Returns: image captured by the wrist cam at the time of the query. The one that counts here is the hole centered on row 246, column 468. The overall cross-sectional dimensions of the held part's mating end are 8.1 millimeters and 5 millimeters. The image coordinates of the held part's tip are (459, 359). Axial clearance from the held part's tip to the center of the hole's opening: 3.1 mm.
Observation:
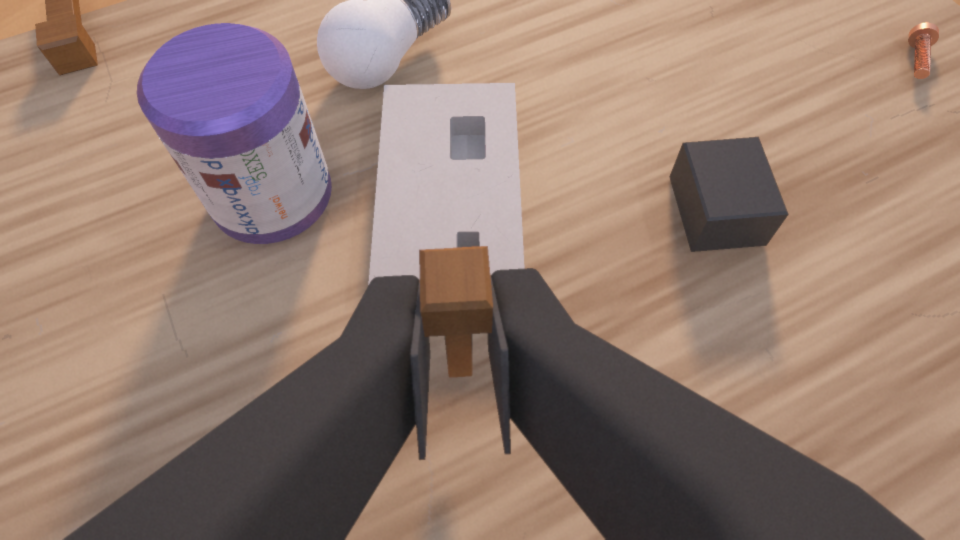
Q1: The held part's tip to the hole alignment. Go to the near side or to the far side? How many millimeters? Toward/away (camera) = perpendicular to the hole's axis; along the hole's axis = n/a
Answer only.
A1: far side, 29.1 mm

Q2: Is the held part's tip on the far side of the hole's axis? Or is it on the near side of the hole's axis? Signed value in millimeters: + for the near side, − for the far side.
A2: 29.1

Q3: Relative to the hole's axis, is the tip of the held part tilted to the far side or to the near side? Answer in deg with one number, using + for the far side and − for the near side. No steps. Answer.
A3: 1

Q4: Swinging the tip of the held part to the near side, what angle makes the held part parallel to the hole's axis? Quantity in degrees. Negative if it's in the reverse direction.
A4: 1

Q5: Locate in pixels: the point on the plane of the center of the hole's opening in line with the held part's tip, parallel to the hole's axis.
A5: (460, 364)

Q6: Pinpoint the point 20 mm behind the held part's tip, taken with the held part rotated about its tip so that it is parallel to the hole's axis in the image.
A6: (455, 318)

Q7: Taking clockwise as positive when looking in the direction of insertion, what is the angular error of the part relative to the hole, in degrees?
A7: -3°

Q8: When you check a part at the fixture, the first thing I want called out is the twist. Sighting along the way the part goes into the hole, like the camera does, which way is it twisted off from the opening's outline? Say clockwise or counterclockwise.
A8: counterclockwise

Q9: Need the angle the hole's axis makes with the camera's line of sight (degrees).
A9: 31°

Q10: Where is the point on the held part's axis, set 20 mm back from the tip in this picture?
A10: (457, 319)

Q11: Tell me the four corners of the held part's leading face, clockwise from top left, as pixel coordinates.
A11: (449, 343), (468, 342), (470, 375), (450, 376)

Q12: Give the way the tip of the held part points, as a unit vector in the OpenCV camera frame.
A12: [0.00, 0.48, 0.88]
